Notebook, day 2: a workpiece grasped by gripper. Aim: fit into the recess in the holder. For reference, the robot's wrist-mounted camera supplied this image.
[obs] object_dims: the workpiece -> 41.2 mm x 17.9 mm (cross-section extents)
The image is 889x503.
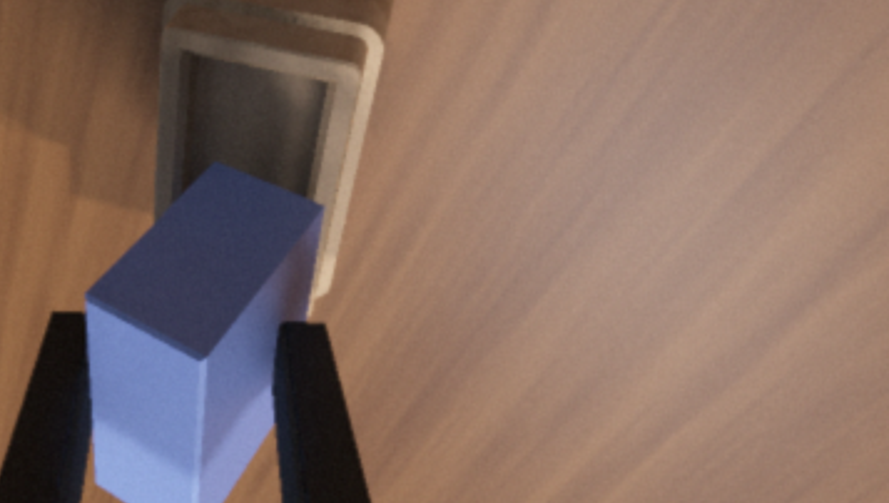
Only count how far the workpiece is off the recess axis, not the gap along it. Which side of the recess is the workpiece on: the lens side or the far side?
the far side
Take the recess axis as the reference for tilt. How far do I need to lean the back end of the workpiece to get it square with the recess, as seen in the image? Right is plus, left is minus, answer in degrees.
16°
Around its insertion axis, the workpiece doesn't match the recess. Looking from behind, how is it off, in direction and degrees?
Counter-clockwise by 2°
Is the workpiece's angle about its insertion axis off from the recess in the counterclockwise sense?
Yes.
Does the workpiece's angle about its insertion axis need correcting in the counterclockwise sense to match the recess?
No.
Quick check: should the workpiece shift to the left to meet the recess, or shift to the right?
It should shift to the left.
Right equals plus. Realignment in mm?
-7.2 mm
